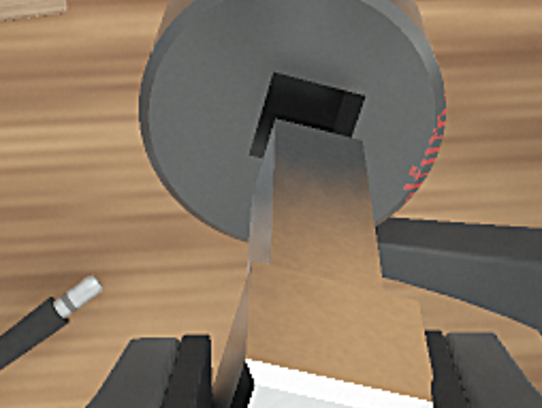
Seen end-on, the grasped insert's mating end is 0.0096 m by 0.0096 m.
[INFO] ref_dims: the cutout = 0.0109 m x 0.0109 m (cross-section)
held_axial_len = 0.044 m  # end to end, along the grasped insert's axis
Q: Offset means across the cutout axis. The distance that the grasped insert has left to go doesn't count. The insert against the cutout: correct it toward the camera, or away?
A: toward the camera
